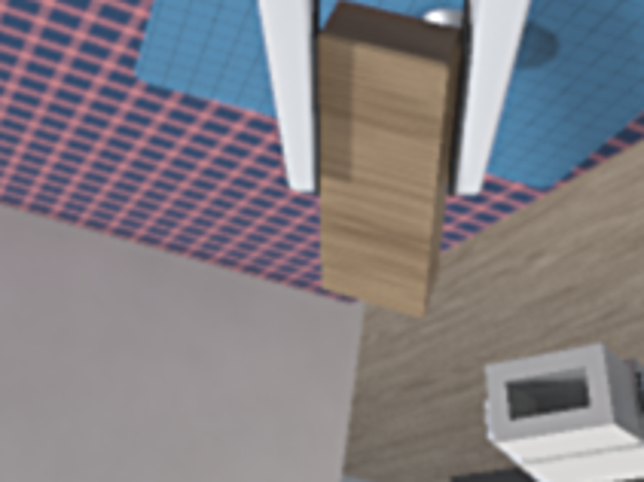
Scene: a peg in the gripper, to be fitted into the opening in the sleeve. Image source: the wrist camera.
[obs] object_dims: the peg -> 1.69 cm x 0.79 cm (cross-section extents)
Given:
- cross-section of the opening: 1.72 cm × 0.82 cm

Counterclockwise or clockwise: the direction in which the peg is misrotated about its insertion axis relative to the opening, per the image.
clockwise

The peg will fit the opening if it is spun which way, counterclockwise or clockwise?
counterclockwise

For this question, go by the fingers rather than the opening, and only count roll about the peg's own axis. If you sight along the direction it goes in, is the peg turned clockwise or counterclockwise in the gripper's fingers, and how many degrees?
Clockwise, 18 degrees

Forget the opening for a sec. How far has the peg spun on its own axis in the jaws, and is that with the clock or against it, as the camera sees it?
18 degrees with the clock

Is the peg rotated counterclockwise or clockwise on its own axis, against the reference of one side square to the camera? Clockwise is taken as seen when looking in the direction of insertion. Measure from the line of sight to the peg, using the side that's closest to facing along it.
Clockwise

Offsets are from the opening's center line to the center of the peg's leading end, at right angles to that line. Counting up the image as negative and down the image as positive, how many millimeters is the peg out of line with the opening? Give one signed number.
-6 mm

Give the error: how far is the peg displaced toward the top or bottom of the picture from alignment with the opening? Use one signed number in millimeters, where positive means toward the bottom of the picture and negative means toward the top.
-6 mm

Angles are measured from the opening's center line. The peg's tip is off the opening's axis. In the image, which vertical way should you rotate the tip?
Up

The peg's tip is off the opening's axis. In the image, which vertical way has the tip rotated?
Down

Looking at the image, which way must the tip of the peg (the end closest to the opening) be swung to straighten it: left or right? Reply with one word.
right

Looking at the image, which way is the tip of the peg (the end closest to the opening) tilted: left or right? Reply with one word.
left
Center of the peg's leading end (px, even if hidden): (379, 285)
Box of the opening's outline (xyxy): [505, 366, 591, 421]
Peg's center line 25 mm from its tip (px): (384, 183)
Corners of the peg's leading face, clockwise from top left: (340, 255), (433, 282), (420, 316), (325, 288)
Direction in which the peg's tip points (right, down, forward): [-0.03, 0.67, 0.74]
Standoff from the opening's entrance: 61 mm
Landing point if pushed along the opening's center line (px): (514, 370)
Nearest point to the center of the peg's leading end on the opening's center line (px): (417, 313)
